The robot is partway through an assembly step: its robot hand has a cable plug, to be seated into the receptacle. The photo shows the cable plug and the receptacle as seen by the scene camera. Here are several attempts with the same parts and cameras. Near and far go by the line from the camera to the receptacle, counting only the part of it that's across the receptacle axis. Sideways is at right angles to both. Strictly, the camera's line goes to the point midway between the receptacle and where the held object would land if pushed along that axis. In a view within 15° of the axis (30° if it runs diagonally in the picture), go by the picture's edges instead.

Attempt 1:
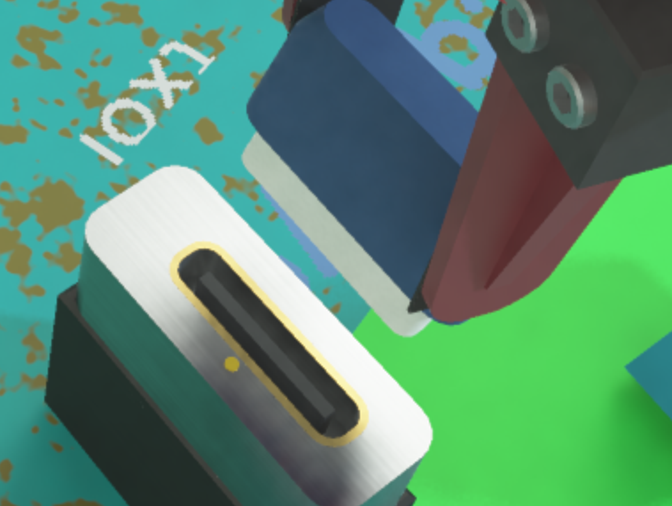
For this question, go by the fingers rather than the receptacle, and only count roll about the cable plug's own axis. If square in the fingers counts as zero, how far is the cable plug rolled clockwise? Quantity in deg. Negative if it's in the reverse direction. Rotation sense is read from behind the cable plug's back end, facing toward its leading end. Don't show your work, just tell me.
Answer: -21
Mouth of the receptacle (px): (266, 339)
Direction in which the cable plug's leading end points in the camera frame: [-0.24, 0.62, 0.75]

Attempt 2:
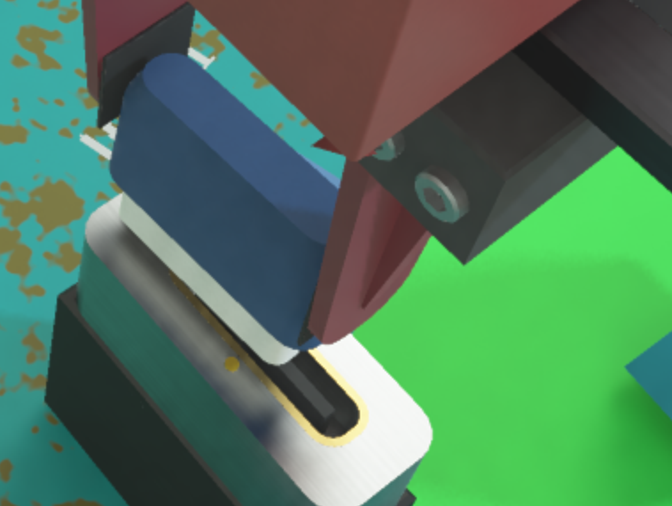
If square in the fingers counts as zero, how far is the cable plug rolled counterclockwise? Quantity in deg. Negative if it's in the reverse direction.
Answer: 2
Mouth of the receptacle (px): (266, 339)
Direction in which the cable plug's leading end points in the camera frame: [-0.07, 0.67, 0.74]

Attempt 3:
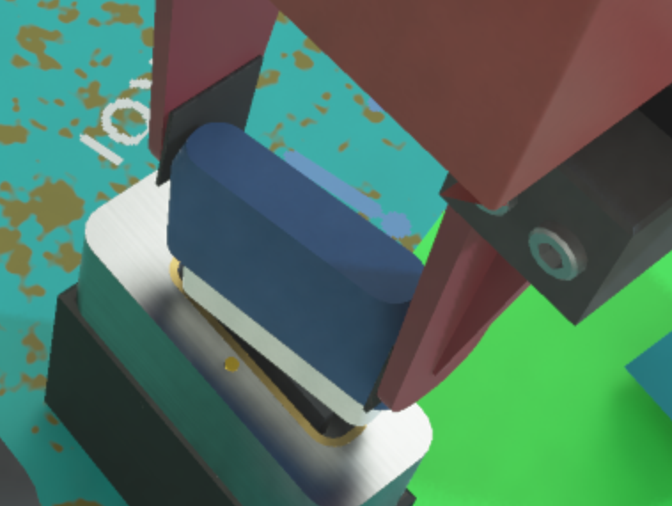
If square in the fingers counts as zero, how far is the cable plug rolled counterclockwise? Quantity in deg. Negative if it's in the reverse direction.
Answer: 7
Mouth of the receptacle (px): (266, 339)
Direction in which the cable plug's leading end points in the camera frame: [0.04, 0.68, 0.73]

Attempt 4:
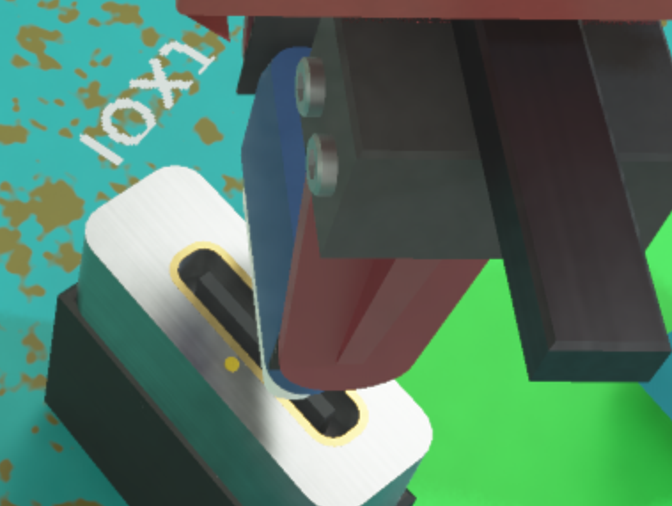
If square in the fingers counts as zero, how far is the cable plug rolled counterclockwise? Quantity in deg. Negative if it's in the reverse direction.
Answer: 0
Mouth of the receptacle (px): (266, 339)
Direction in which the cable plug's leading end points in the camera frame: [-0.02, 0.62, 0.79]

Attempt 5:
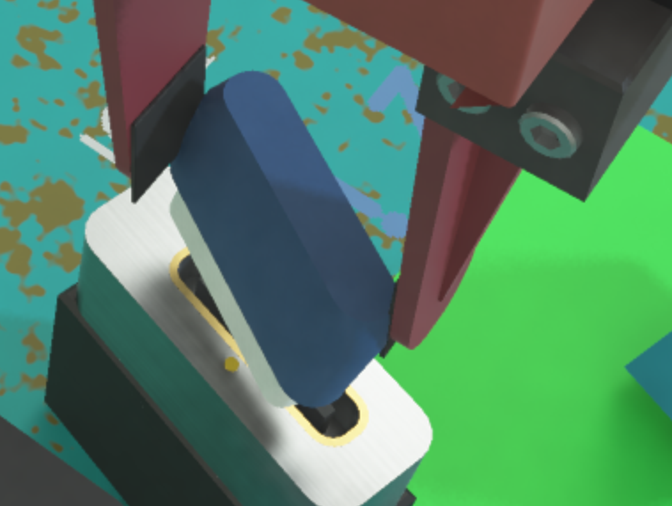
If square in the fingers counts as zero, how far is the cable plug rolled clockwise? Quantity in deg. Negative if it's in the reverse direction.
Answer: 27
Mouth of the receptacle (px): (266, 339)
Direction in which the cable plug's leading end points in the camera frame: [-0.16, 0.56, 0.81]

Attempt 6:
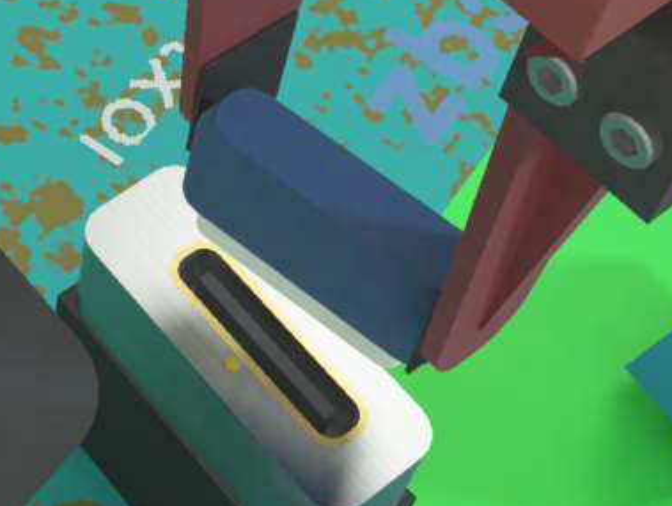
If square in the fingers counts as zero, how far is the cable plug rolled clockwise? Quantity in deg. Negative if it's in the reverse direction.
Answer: -13
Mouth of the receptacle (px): (266, 339)
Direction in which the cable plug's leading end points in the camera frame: [0.00, 0.51, 0.86]

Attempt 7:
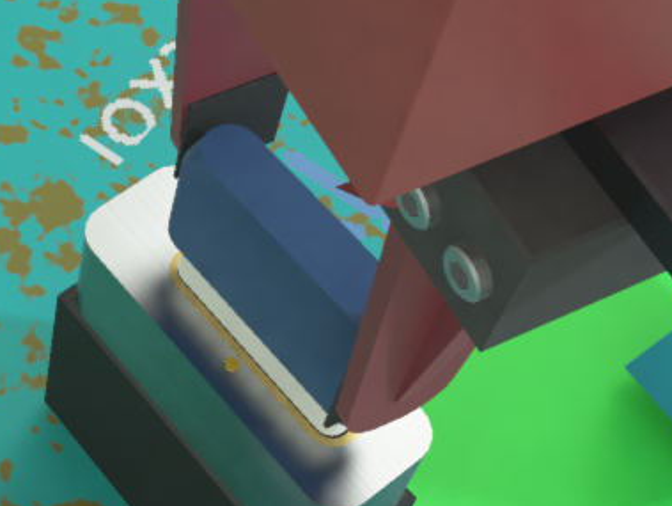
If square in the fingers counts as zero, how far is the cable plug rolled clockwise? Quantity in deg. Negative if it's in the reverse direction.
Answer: -12
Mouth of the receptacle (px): (266, 339)
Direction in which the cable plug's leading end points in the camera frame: [-0.02, 0.62, 0.79]

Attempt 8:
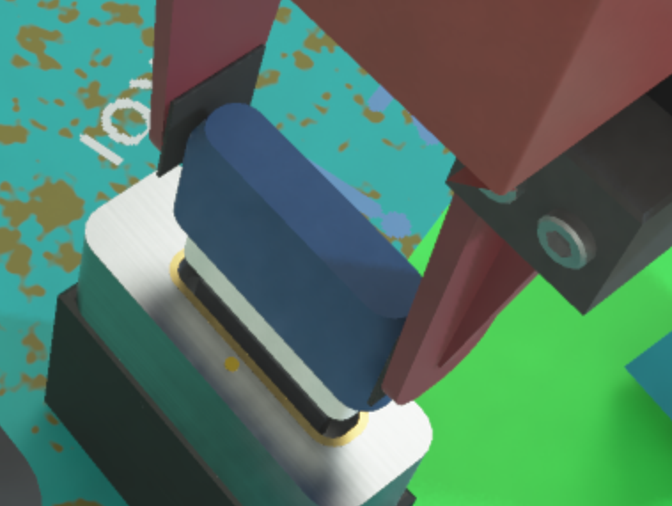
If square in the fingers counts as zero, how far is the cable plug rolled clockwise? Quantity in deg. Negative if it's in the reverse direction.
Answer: 0
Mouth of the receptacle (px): (266, 339)
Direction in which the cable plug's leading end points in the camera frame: [-0.02, 0.62, 0.79]
